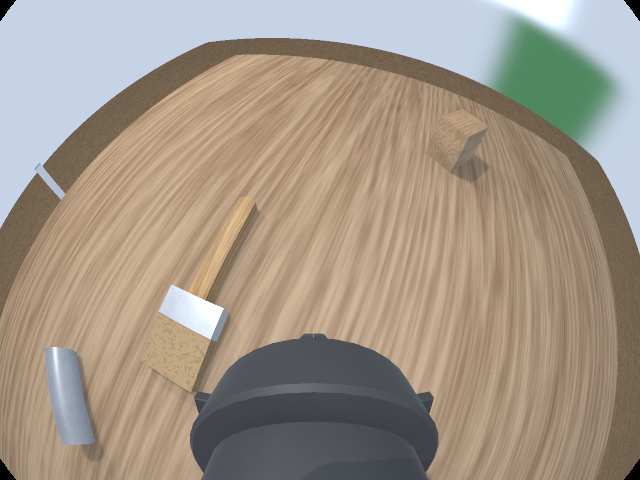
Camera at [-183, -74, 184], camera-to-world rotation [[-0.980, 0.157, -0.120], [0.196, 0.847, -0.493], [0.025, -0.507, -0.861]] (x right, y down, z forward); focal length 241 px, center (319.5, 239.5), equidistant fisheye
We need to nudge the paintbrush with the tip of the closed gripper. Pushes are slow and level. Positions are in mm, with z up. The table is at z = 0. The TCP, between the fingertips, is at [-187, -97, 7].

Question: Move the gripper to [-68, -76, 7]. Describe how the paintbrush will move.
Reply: It slides, and turns clockwise by about 20° (seen from above).
